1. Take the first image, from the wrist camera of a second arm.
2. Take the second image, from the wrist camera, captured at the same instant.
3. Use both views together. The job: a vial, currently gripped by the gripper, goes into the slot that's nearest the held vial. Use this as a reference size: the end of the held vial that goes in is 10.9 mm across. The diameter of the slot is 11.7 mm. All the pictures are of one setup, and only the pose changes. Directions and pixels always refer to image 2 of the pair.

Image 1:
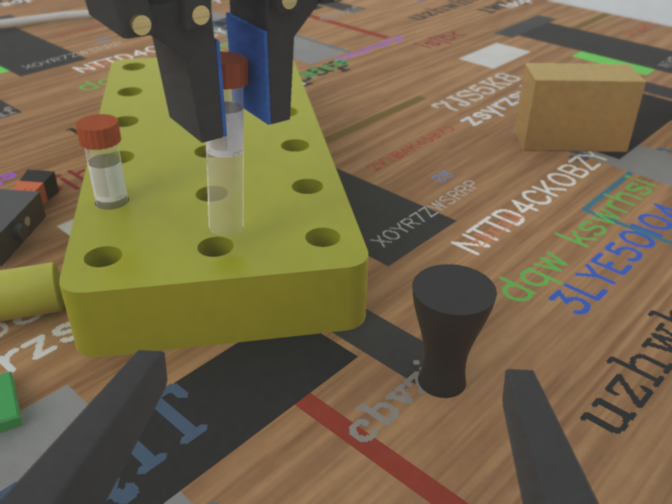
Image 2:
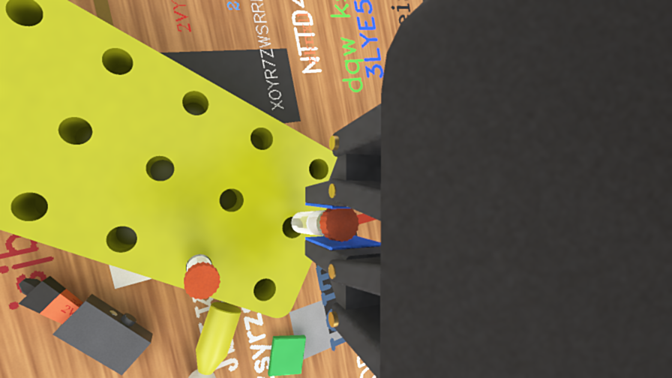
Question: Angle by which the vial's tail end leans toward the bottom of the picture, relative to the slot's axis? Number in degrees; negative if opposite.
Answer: -4
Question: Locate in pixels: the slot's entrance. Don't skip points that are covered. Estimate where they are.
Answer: [292, 227]
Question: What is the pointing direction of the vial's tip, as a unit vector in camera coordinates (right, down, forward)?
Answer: [-0.38, 0.09, 0.92]

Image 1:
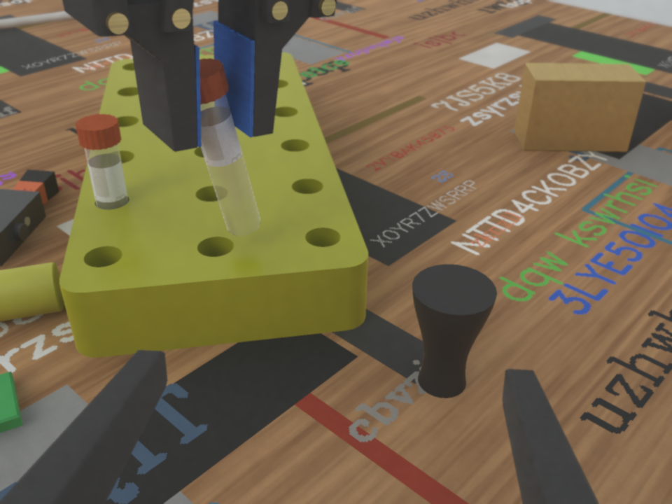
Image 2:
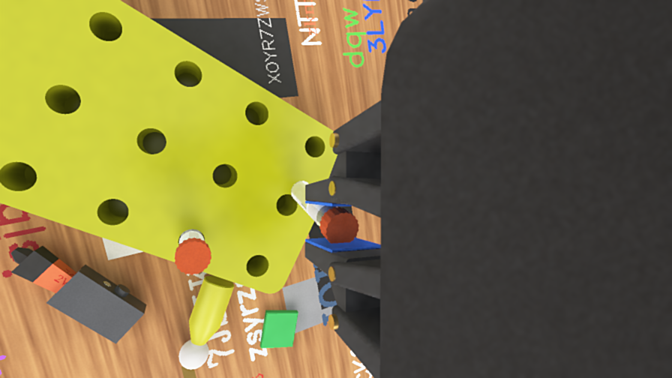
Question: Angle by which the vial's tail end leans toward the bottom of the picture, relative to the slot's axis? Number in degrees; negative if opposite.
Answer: 11
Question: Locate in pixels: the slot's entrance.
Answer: [287, 205]
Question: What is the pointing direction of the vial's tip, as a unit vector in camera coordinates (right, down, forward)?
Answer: [-0.38, -0.27, 0.88]

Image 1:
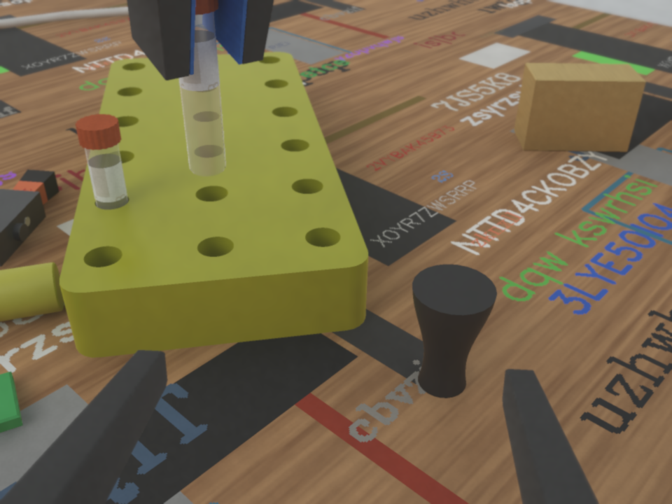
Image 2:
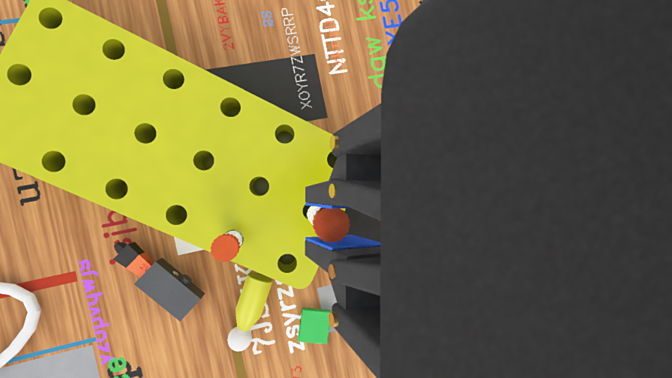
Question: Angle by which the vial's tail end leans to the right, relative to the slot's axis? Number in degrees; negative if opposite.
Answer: 0
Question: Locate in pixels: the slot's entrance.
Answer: [312, 210]
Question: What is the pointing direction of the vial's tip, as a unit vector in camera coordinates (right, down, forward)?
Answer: [-0.16, 0.00, 0.99]

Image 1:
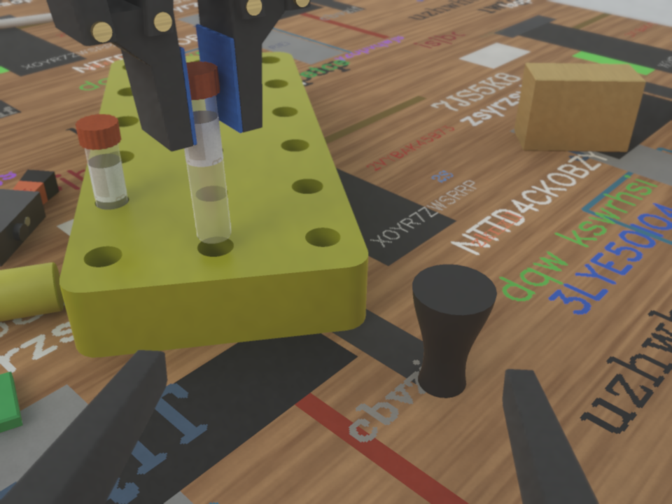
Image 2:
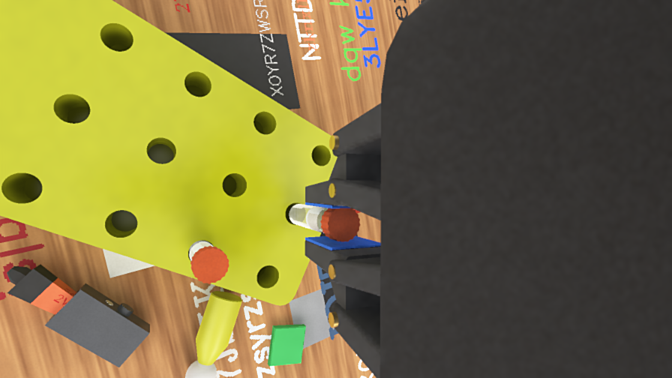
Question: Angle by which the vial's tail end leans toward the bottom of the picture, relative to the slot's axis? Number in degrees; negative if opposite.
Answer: 1
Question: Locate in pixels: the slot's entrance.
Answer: [295, 213]
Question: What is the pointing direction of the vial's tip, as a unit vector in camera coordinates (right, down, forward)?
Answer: [-0.42, 0.00, 0.91]
